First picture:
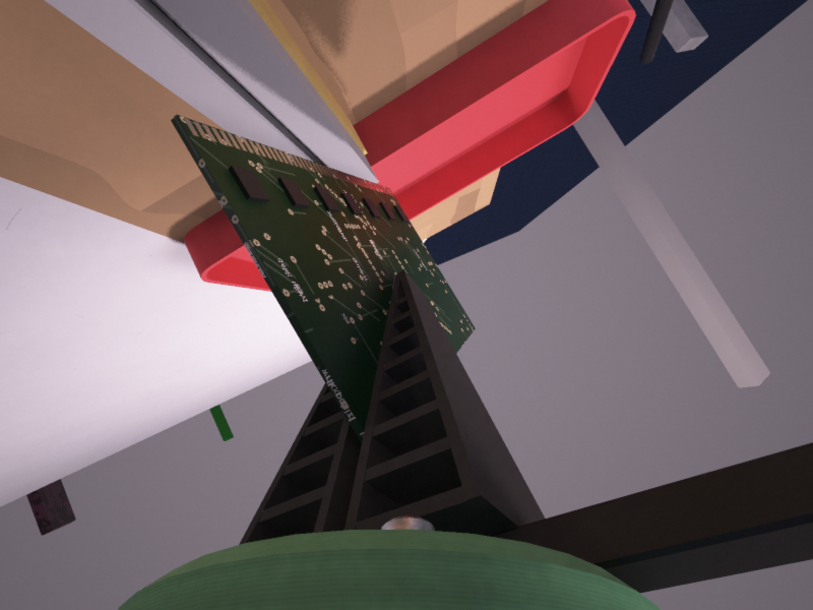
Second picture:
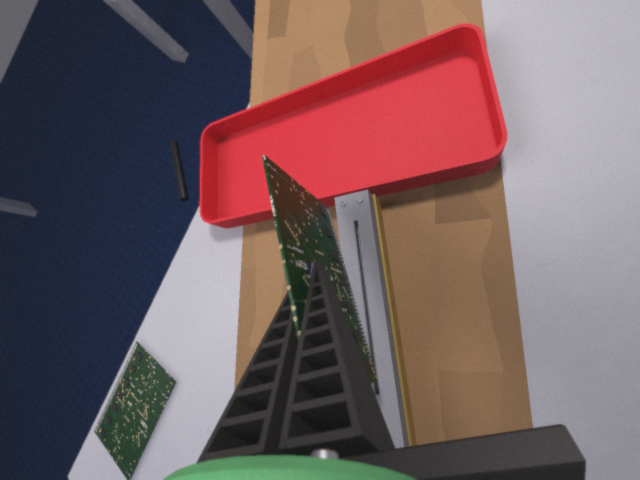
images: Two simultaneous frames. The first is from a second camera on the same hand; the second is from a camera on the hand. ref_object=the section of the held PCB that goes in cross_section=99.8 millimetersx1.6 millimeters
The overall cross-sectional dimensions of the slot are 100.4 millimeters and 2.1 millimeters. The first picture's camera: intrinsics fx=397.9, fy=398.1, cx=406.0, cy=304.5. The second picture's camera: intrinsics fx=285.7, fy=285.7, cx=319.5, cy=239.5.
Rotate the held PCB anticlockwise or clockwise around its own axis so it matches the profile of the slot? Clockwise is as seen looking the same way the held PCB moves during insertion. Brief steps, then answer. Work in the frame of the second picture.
Across its leading end, its midline runs from (328, 212) to (374, 374)
Matched to the slot, that would run from (342, 207) to (356, 376)
So it's rolled about 11° anticlockwise
So: clockwise
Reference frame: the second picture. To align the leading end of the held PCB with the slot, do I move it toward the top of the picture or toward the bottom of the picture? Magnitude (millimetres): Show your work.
Leading end at (348, 284), slot at (365, 302)
Gap along the axis ≈ 13.9 mm
Pushed straight in, it lands at (355, 284)
Its miss has a component of 17.3 px toward the top of the picture
Scale that way ≈ 1.7 px/mm
Offset = 17.3 / 1.7 = 10.2 mm
So: down, 10.2 mm
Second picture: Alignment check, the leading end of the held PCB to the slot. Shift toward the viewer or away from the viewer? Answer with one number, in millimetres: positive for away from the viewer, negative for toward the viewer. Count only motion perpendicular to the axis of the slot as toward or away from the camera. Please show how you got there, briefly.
The second picture: leading end at (348, 284), slot at (365, 302)
The first picture: leading end at (324, 167), slot at (270, 118)
Let g be the gap along the axis, d the offset away from the second picture's camera, and s the offset downward in the second picture
s ≈ -10.2 mm
In the second picture it looks 8.1 mm out along the axis: 0.25 g + 0.96 d + 0.11 s = 8.1
In the first picture it looks 16.6 mm out along the axis: 0.8 g - 0.09 d - 0.59 s = 16.6
Solving: g = 13.9 mm, d = 6.0 mm
So: -6.0
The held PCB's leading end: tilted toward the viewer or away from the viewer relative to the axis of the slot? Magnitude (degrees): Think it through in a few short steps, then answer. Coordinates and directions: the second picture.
Leading end at (348, 284)
50 mm back along its center line: (305, 269)
If it were straight, that would be at (311, 280)
The difference has a component of 5.8 px away from the viewer
At about 2.2 px/mm, that's 5.8 / 2.2 = 2.6 mm
Its tail end leans asin(2.6 / 50) = 3° that way, so its leading end points toward the viewer
So: toward, 3°
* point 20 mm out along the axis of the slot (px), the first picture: (302, 181)
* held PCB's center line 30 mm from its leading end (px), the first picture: (378, 257)
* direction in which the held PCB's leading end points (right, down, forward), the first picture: [-0.52, -0.86, 0.04]
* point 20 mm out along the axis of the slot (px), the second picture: (356, 303)
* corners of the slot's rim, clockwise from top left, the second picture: (354, 224), (357, 224), (379, 390), (375, 390)
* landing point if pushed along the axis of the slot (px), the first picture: (303, 127)
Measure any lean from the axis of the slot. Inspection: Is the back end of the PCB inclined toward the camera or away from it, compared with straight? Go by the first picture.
The back end is inclined 5° away from the camera.
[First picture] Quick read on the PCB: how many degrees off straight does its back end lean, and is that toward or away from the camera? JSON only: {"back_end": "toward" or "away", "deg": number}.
{"back_end": "away", "deg": 5}
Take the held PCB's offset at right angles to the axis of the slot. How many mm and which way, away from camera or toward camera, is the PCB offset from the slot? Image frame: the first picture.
9.5 mm away from the camera.
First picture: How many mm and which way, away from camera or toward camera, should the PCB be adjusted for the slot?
9.5 mm toward the camera.
